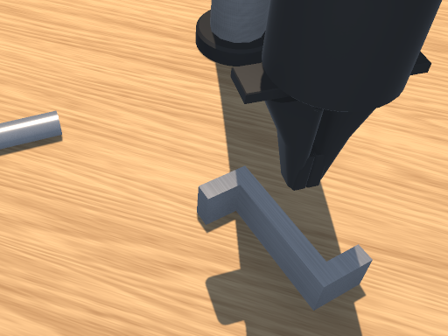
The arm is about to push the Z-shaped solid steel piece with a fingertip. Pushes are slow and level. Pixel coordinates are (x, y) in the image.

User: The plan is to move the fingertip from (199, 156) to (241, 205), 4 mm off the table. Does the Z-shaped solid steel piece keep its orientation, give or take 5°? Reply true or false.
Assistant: true
